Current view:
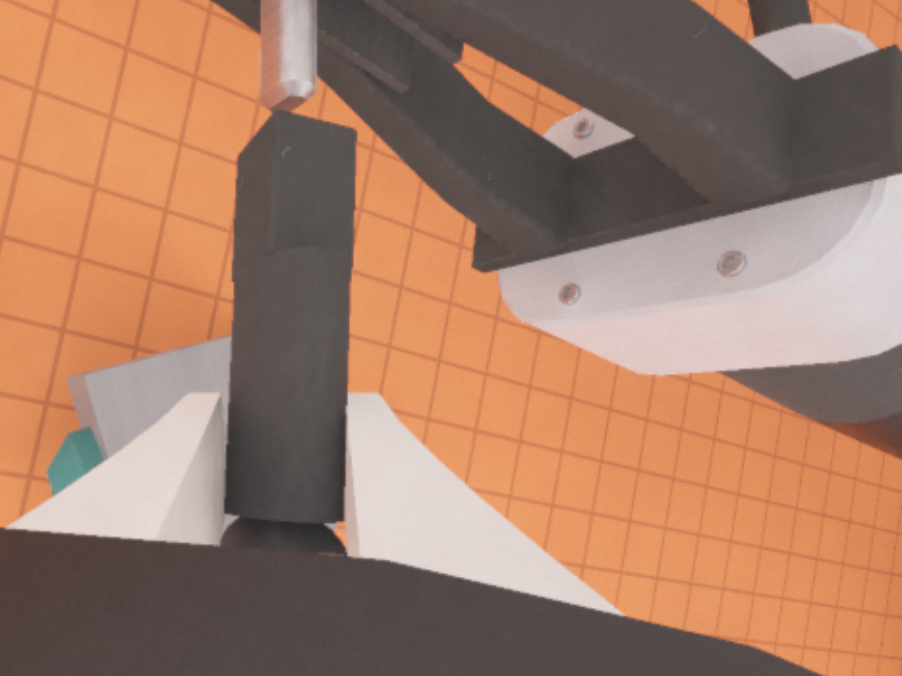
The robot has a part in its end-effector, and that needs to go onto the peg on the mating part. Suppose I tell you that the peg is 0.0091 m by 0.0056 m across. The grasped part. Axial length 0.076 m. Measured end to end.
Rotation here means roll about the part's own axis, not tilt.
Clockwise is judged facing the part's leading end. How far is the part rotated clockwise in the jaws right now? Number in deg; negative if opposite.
-26.0
